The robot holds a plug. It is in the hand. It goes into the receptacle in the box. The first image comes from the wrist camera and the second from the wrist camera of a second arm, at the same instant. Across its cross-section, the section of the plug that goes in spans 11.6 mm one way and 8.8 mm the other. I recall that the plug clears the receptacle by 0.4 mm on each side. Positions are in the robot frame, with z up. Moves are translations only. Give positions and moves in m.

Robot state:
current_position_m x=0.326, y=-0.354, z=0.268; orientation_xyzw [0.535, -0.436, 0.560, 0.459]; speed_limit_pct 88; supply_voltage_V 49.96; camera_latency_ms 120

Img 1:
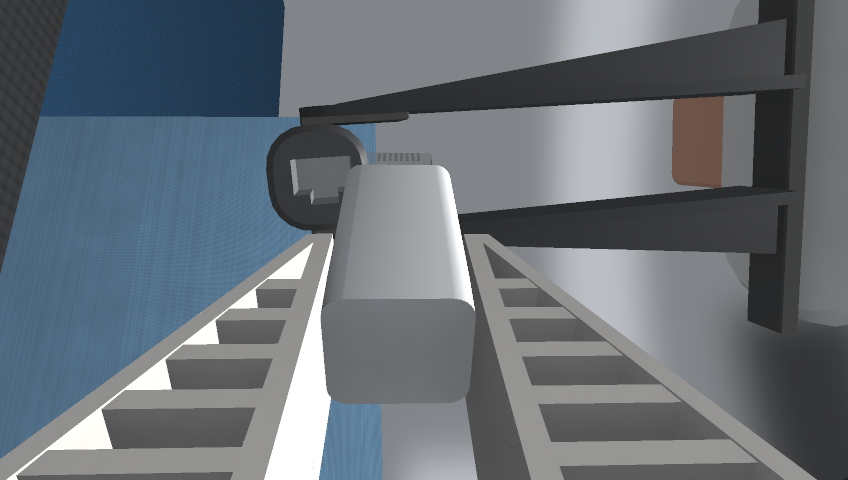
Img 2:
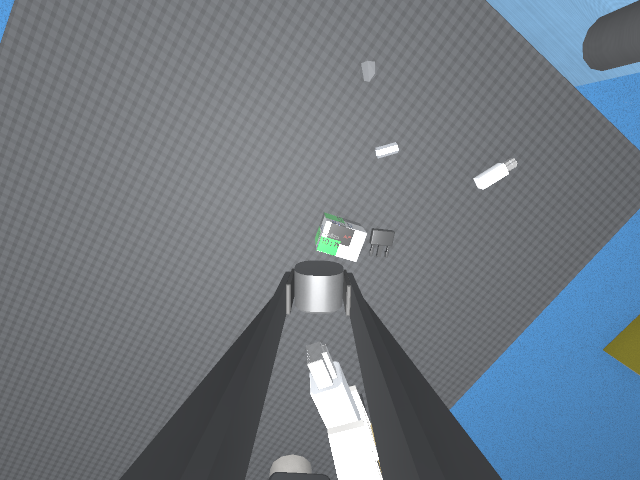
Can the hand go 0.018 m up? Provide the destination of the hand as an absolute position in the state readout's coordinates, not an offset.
x=0.326, y=-0.354, z=0.286
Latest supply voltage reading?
49.96 V
